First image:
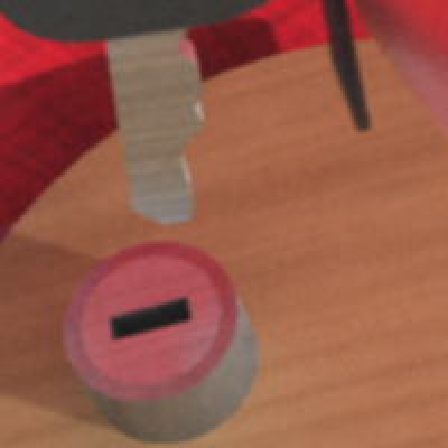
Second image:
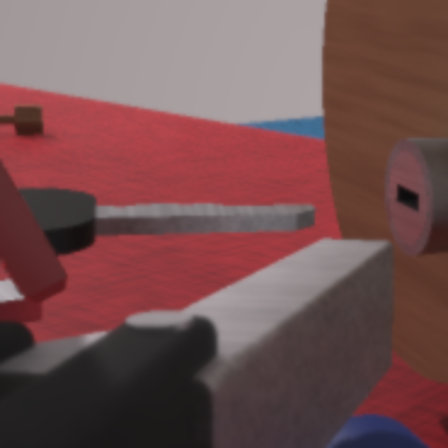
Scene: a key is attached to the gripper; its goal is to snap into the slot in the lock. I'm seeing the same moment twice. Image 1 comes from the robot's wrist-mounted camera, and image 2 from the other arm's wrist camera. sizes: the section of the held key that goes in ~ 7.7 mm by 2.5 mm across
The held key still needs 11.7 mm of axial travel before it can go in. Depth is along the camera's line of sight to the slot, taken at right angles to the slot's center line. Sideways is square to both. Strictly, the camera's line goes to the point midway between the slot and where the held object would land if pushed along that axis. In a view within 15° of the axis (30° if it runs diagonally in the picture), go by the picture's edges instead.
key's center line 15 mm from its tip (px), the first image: (162, 113)
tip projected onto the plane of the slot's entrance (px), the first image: (203, 276)
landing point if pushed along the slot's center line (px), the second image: (391, 209)
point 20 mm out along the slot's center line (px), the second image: (267, 206)
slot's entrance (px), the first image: (150, 319)

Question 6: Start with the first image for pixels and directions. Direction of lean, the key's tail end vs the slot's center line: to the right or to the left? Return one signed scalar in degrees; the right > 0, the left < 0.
9

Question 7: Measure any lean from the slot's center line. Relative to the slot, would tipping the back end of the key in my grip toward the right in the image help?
No
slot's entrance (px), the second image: (407, 197)
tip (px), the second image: (313, 215)
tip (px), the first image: (175, 211)
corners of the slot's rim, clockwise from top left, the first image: (108, 317), (187, 296), (192, 320), (112, 341)

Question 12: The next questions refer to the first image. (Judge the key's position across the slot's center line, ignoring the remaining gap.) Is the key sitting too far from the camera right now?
Yes
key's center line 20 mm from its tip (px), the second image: (160, 218)

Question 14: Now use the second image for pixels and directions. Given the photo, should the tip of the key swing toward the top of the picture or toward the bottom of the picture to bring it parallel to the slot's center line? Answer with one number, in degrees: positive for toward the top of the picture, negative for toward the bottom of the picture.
3

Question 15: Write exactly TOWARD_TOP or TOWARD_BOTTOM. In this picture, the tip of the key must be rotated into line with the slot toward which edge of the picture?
TOWARD_TOP
